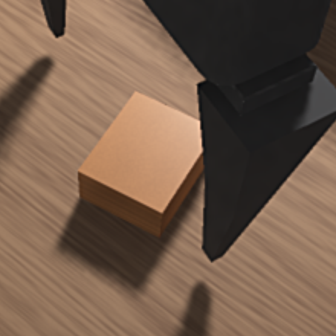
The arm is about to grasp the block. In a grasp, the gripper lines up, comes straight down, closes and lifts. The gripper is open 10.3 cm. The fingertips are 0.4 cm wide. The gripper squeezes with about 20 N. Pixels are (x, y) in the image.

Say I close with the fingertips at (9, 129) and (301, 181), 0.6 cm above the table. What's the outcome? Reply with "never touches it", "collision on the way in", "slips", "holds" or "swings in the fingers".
holds
